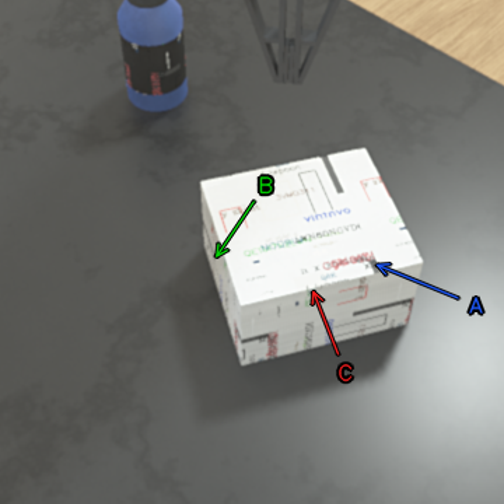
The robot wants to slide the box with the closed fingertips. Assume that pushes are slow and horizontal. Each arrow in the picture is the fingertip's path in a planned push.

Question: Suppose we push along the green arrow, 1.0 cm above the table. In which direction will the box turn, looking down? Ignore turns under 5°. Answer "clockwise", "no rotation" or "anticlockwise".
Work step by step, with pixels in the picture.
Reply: The push goes from [254, 201] to [216, 256].
In the picture, it goes mostly down.
The center of mass is at [305, 253]. Projected to the push's height, it's at [303, 273].
The push's line passes left of the center of mass.
Pushing down, left of the center of mass, turns it counterclockwise.
Answer: anticlockwise
